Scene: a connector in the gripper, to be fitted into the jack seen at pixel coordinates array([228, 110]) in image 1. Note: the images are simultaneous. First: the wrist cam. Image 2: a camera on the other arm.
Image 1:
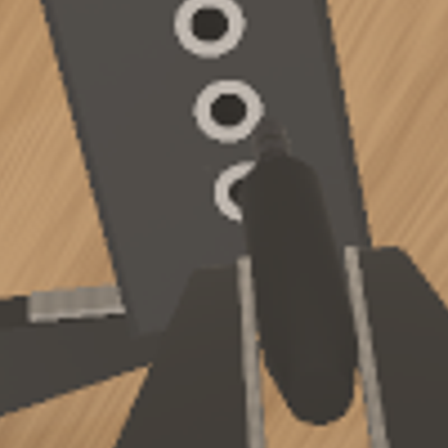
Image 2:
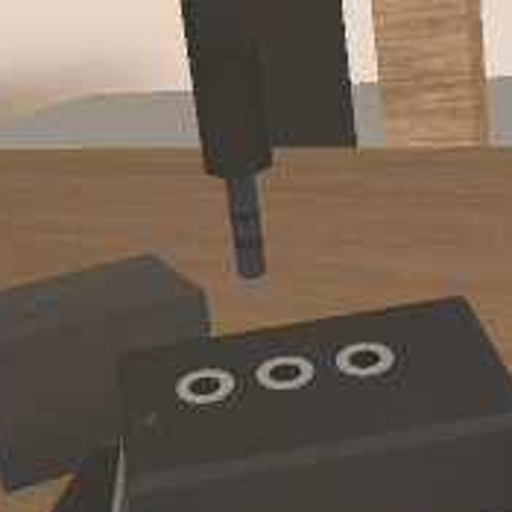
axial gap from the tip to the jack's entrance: 12.0 mm
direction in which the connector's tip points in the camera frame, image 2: [0.12, 0.83, 0.55]
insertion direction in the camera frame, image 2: [0.11, 0.80, 0.58]
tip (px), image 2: [252, 274]
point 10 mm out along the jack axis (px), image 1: [230, 151]
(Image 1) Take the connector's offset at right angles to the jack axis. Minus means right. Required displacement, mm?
3.9 mm
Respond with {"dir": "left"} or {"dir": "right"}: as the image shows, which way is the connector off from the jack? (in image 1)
{"dir": "right"}
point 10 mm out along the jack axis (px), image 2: [277, 303]
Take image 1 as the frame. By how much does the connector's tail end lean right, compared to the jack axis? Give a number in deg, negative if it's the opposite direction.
3
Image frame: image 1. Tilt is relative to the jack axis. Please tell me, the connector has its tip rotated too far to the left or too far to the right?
Too far to the left.
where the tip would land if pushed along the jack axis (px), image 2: [262, 357]
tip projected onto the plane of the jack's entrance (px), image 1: [263, 84]
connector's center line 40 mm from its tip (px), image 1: [308, 339]
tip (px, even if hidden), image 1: [268, 132]
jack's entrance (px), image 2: [285, 372]
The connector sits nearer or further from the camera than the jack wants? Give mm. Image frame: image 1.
Nearer, 2.8 mm.
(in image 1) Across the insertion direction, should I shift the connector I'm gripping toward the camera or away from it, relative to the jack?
I should shift it away from the camera.
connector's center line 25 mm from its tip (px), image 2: [226, 69]
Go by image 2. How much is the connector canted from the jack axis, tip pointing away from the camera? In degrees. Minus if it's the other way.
-3
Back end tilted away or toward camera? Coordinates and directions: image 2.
away
